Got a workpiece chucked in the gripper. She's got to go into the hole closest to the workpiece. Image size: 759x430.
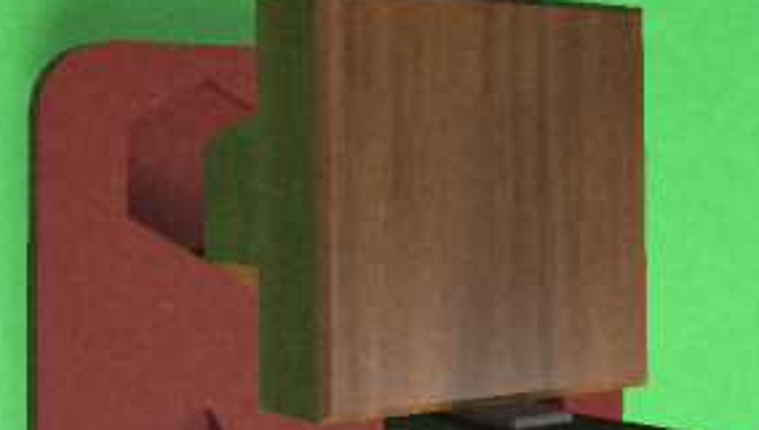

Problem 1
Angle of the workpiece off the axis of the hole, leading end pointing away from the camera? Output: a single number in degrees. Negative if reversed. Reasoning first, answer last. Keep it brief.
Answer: Leading end at (293, 201)
30 mm back along its center line: (431, 199)
If it were straight, that would be at (392, 226)
The difference has a component of 33.4 px farther from the camera
At about 8.86 px/mm, that's 33.4 / 8.86 = 3.8 mm
Its tail end leans asin(3.8 / 30) = 7° that way, so its leading end points closer to the camera
Answer: -7
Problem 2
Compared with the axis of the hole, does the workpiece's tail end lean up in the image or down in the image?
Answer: up
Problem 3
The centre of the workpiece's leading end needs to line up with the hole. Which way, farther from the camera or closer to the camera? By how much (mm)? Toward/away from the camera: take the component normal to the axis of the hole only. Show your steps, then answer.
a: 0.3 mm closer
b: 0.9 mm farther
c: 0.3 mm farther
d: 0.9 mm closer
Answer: Leading end at (293, 201), hole at (206, 169)
Gap along the axis ≈ 44.5 mm
Pushed straight in, it lands at (199, 176)
Its miss has a component of 5.5 px closer to the camera
Scale that way ≈ 6.14 px/mm
Offset = 5.5 / 6.14 = 0.9 mm
Answer: b
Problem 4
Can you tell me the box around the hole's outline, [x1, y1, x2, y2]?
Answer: [126, 83, 282, 255]
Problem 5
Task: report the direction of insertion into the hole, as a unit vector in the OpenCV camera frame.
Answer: [-0.37, -0.09, 0.92]
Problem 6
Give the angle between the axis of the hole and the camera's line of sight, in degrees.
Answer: 16°
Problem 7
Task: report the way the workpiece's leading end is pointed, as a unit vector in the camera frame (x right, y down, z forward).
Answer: [-0.51, 0.01, 0.86]
